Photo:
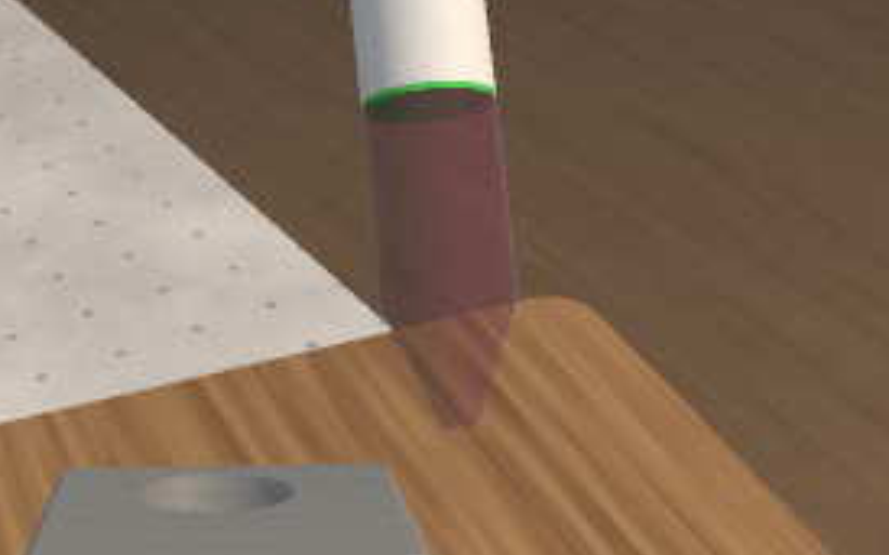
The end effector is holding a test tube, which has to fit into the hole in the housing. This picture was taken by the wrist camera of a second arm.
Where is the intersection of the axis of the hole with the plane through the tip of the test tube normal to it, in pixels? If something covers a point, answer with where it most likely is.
x=215, y=452
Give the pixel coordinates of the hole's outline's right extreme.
x=294, y=492
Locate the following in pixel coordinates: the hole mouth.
x=215, y=492
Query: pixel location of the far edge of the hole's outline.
x=222, y=473
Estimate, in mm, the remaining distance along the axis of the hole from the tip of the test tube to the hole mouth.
4.2 mm
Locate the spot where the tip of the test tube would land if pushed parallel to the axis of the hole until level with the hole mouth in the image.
x=459, y=464
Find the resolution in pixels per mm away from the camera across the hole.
2.5
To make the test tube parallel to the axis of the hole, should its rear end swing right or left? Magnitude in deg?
Right, 5°
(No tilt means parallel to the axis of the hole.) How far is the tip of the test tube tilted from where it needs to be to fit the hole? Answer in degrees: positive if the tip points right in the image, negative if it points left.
+5°
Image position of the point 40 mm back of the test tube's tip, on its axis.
x=425, y=71
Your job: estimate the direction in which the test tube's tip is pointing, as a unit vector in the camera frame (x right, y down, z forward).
[0.07, 0.99, -0.10]
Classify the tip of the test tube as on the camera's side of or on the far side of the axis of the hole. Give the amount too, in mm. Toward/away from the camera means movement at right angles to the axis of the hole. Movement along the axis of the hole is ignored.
Far side, 12.6 mm
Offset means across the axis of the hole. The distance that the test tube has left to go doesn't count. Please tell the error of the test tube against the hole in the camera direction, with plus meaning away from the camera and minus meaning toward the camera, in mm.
+12.6 mm
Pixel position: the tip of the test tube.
x=460, y=426
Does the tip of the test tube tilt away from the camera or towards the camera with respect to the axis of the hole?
Towards
